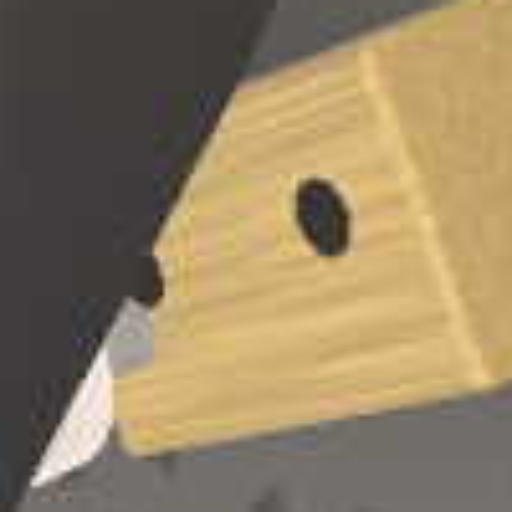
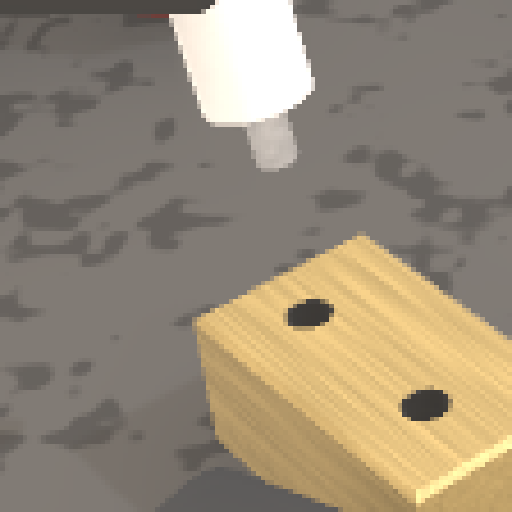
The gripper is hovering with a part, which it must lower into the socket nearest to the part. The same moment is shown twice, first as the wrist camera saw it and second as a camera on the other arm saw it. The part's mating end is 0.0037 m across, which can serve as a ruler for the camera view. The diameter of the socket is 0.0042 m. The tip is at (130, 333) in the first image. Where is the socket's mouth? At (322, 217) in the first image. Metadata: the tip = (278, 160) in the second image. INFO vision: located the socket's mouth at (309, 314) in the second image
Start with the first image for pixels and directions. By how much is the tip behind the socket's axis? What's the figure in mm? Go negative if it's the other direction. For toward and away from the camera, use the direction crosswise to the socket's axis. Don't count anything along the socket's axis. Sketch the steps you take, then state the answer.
The first image: tip at (130, 333), socket at (322, 217)
The second image: tip at (278, 160), socket at (309, 314)
Let g be the gap along the axis, d the offset away from the first image's camera, and s the offset downward in the first image
s ≈ 1.2 mm
In the first image it looks 10.6 mm out along the axis: 0.8 g + 0.6 d = 10.6
In the second image it looks 13.7 mm out along the axis: 0.8 g - 0.5 d + 0.32 s = 13.7
Solving: g = 15.1 mm, d = -2.5 mm
=> -2.5
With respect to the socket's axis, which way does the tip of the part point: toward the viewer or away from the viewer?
away
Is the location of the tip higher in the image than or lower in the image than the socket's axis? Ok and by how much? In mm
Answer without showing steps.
lower, 1.2 mm
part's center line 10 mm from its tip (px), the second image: (246, 60)
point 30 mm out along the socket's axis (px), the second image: (260, 31)
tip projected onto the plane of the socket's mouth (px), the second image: (301, 296)
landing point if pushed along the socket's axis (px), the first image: (359, 225)
